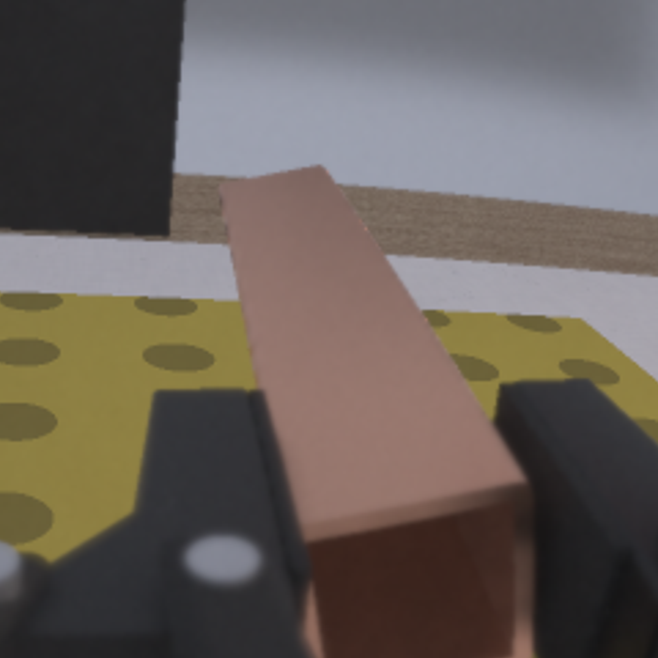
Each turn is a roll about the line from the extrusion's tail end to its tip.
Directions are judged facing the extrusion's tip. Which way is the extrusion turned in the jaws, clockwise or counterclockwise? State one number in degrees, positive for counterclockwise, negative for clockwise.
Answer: -11
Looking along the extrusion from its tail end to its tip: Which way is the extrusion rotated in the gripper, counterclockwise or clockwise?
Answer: counterclockwise
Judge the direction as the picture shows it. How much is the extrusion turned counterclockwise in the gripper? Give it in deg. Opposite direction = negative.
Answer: 11
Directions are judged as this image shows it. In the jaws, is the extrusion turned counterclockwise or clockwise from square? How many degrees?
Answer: counterclockwise, 11 degrees
